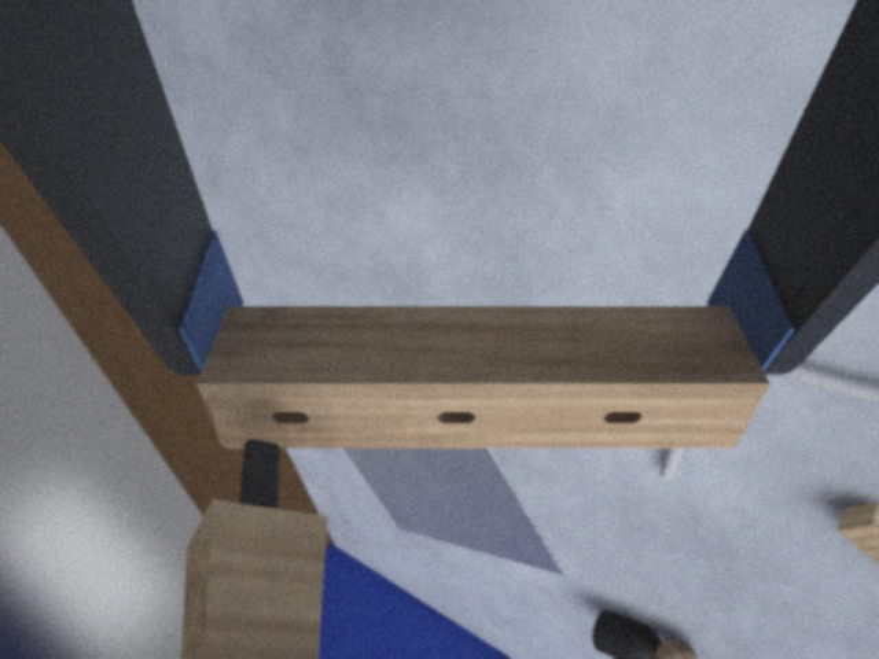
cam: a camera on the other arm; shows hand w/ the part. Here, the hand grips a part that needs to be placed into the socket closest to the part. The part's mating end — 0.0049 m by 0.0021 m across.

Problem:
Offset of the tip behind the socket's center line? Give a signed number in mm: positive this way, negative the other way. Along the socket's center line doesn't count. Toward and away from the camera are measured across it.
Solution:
-2.1
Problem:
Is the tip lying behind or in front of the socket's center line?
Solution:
In front
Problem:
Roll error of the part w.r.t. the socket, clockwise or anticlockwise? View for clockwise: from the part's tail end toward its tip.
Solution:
Clockwise
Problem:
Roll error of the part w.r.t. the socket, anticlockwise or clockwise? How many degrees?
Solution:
Clockwise, 30°
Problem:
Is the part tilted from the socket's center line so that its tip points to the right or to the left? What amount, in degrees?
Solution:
Left, 9°
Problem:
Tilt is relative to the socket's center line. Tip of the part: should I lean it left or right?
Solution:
Right.
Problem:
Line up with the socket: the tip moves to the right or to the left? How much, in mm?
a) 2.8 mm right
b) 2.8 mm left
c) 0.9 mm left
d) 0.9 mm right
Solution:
a
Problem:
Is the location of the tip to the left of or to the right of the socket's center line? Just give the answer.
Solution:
Left
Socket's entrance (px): (289, 417)
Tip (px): (262, 445)
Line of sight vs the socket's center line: 52°
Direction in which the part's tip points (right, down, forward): [-0.16, -0.67, 0.72]
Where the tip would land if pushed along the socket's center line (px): (273, 405)
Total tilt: 9°
